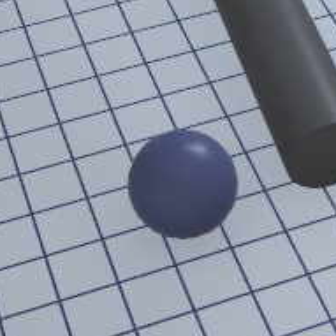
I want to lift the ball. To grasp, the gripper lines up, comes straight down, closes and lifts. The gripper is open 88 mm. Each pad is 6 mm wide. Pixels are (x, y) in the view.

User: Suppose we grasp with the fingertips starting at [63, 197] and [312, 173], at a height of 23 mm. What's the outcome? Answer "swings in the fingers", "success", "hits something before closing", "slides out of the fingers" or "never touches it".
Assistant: success
